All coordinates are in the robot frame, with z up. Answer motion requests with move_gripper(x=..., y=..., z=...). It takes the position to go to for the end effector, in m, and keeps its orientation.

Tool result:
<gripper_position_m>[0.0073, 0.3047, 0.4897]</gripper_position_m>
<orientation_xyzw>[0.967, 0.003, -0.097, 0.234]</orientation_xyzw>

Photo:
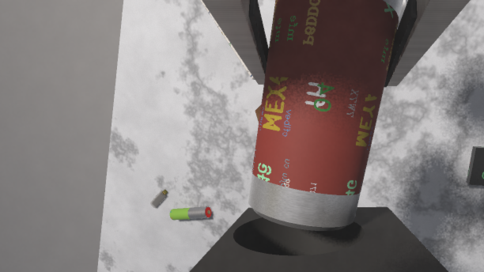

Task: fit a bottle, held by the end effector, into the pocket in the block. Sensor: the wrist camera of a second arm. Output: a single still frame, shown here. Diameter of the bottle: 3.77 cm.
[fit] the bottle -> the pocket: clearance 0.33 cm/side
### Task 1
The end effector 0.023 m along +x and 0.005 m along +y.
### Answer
move_gripper(x=0.0303, y=0.3097, z=0.4897)
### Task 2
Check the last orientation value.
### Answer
[0.967, 0.003, -0.097, 0.234]
